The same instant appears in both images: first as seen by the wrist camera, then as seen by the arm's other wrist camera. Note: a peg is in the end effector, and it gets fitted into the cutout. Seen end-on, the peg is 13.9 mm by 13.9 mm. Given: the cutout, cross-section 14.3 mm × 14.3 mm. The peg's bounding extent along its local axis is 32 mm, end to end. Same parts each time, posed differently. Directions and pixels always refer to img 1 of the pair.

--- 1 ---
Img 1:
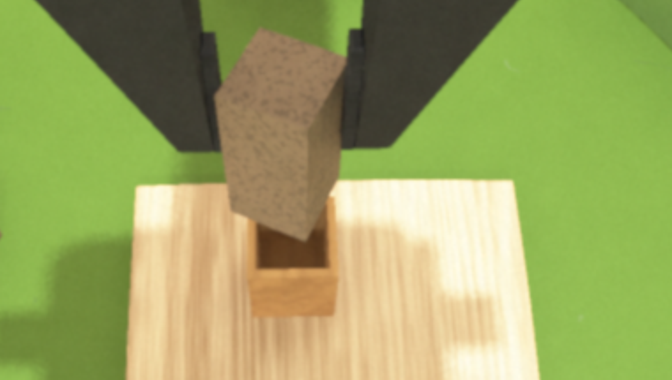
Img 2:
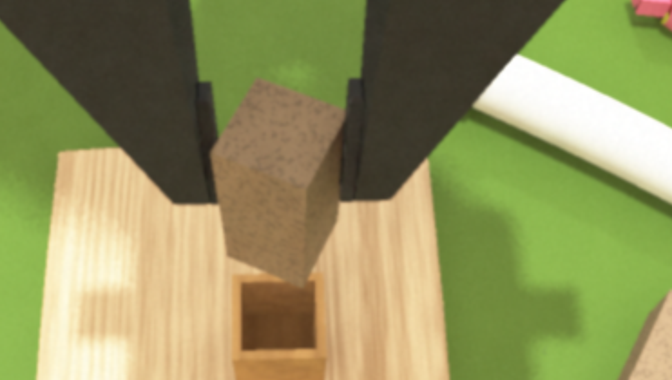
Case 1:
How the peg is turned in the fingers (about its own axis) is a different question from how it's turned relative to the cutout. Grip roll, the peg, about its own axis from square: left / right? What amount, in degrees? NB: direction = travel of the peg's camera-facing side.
26 deg left

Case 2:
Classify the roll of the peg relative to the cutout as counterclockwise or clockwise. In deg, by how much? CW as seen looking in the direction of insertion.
26 deg clockwise
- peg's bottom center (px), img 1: (285,193)

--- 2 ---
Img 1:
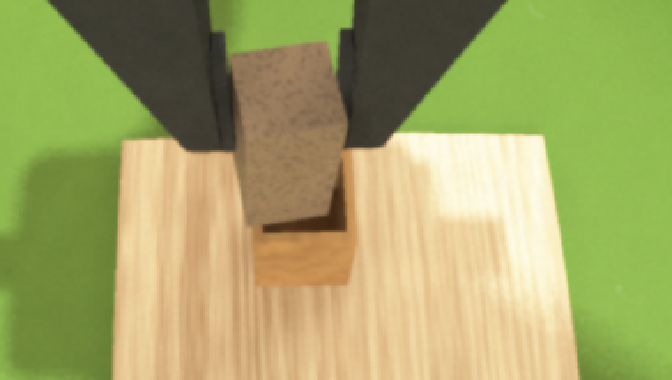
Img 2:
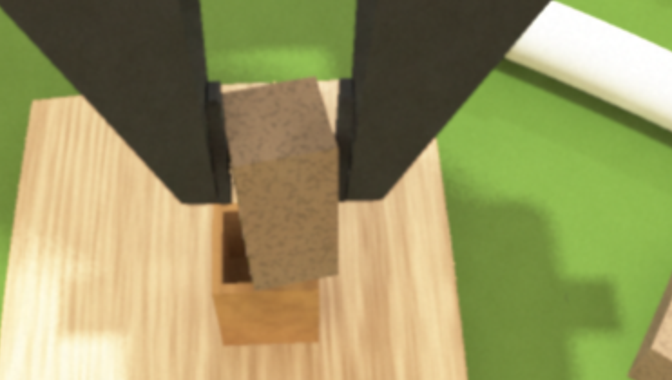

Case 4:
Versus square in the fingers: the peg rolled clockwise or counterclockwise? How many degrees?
10 deg counterclockwise

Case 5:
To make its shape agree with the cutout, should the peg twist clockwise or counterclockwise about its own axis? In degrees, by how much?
9 deg clockwise
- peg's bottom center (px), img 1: (279,184)

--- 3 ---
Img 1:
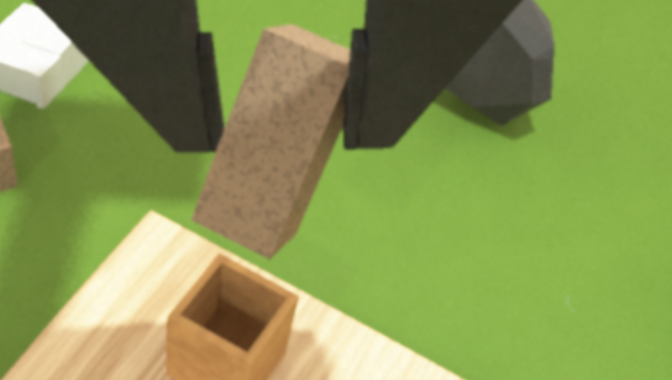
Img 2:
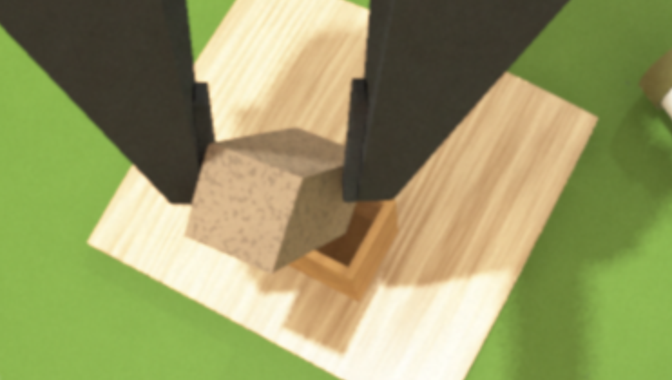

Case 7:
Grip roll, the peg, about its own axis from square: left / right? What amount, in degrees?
19 deg left

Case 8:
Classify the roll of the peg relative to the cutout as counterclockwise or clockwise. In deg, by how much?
4 deg counterclockwise
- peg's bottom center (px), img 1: (245,227)

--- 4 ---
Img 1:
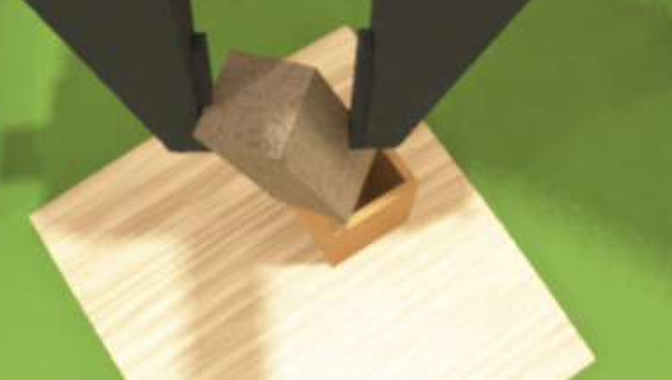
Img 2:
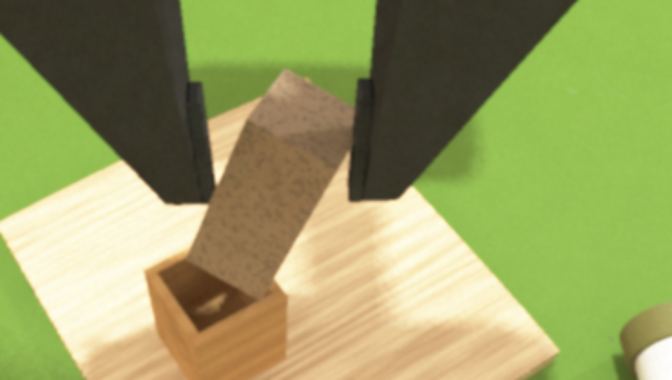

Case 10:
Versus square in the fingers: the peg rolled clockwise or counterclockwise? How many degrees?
24 deg clockwise

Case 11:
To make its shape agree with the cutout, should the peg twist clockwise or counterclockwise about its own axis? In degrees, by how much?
34 deg clockwise
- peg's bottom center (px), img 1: (326,174)

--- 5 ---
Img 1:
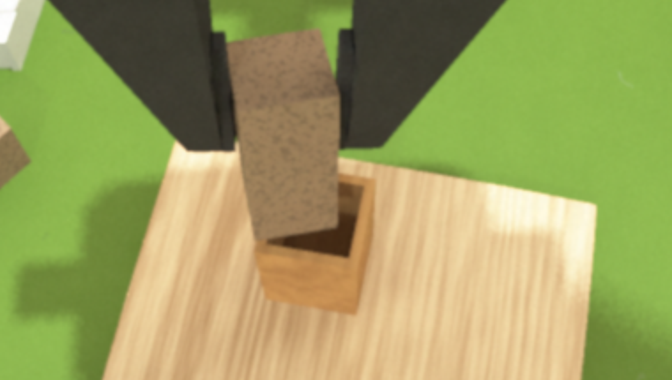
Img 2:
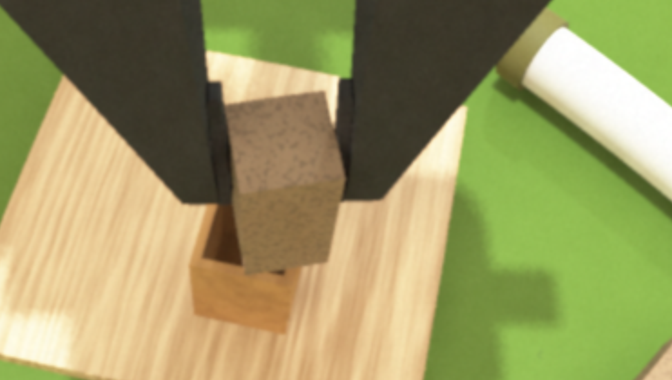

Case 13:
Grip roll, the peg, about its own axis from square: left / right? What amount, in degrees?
9 deg right

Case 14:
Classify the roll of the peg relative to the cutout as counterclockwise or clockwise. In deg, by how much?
23 deg counterclockwise
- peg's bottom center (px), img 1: (288,200)

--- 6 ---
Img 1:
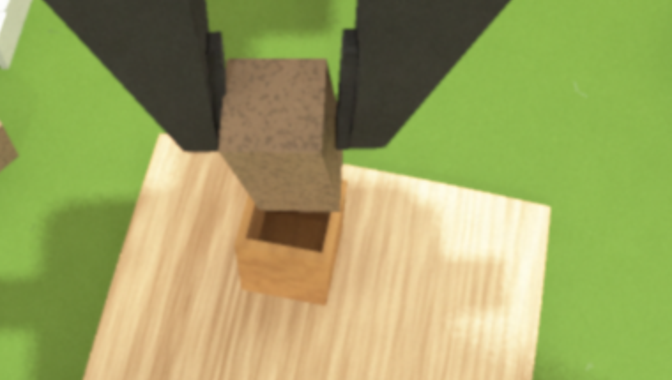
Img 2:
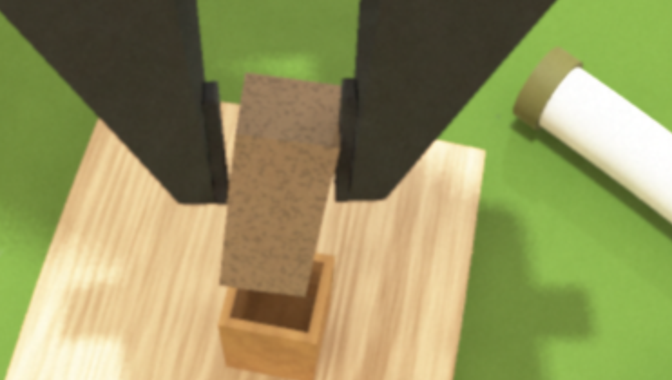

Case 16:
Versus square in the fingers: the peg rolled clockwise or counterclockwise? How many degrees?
5 deg clockwise

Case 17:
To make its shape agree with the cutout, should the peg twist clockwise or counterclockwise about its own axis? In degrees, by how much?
8 deg clockwise
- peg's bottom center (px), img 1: (301,171)
